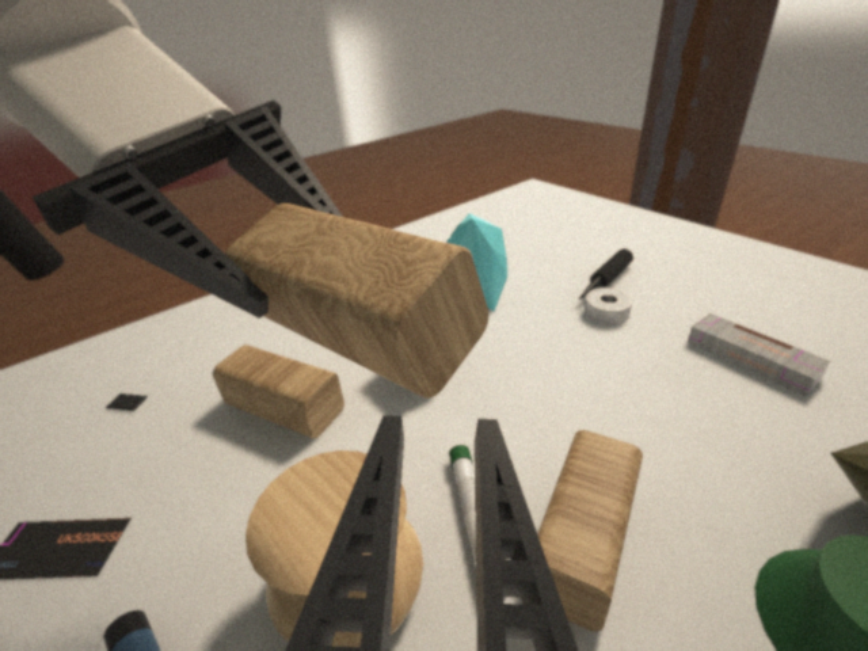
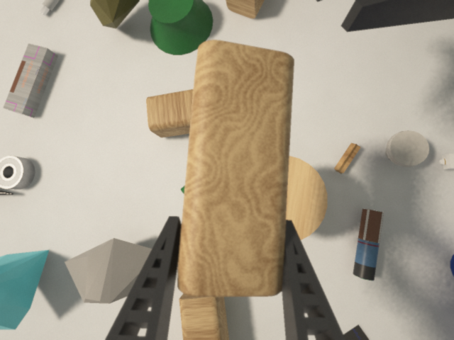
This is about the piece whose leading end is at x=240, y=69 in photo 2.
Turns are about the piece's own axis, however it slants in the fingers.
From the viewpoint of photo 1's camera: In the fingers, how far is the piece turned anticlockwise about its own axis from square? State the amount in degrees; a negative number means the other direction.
12
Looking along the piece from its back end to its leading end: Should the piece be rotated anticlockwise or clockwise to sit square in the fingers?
Anticlockwise
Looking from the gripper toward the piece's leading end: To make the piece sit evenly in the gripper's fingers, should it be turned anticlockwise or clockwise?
Anticlockwise
